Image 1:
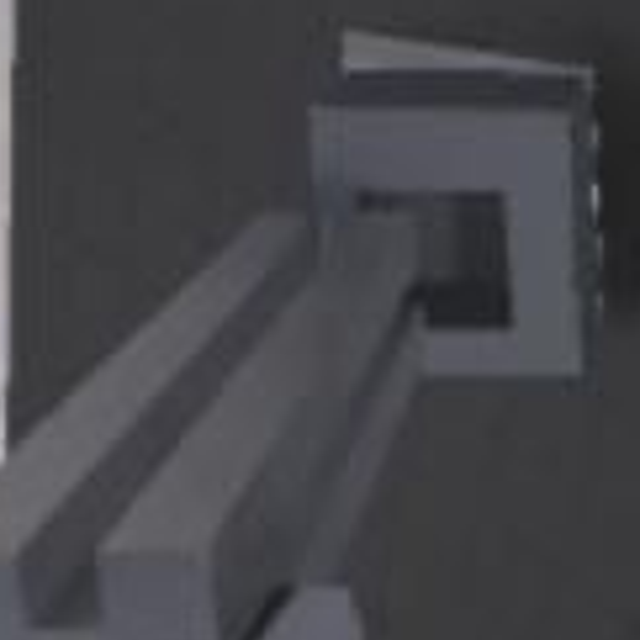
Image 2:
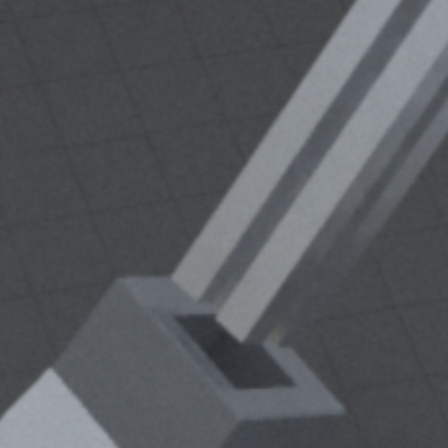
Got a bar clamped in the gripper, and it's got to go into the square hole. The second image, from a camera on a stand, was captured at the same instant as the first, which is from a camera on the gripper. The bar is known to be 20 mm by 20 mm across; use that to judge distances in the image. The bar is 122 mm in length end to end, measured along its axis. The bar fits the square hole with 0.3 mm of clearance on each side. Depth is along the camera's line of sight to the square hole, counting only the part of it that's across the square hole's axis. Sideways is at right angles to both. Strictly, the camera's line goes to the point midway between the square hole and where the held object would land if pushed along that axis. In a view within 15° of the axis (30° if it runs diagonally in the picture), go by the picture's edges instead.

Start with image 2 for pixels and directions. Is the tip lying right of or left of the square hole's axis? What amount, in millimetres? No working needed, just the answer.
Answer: left, 4.4 mm

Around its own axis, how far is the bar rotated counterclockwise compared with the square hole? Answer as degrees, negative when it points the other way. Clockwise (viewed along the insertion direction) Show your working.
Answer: Across its tip, its midline runs from (199, 281) to (269, 345)
Matched to the square hole, that would run from (199, 281) to (269, 345)
So it's rolled about 0°
So: 0

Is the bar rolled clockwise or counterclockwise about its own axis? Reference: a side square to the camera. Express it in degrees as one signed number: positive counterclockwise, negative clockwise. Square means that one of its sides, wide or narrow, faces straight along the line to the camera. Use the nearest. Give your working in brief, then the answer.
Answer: Across its tip, its midline runs from (199, 281) to (269, 345)
Square to the camera, that would run from (190, 283) to (278, 343)
So it's rolled about 28° clockwise
So: -28

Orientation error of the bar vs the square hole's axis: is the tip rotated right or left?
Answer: right

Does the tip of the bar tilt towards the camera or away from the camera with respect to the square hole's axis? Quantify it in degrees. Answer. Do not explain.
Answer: towards, 8 degrees

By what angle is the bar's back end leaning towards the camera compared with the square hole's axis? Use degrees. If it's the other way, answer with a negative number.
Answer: -8

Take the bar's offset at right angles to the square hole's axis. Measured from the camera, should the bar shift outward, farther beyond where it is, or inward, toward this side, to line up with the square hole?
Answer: Outward

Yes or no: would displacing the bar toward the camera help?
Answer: No
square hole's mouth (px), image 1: (436, 261)
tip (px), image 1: (345, 286)
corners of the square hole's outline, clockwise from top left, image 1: (355, 189), (504, 191), (514, 331), (370, 329)
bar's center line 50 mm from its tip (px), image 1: (274, 392)
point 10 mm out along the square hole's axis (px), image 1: (421, 285)
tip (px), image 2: (234, 313)
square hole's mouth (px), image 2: (235, 351)
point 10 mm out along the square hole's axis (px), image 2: (264, 312)
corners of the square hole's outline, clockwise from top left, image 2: (171, 315), (234, 313), (298, 386), (236, 390)
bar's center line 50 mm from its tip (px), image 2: (383, 94)
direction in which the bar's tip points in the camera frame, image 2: [-0.52, 0.77, 0.37]
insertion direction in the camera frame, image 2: [-0.52, 0.70, 0.50]
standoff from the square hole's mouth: 10.2 mm
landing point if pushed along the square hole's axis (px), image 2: (204, 353)
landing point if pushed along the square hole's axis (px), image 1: (363, 262)
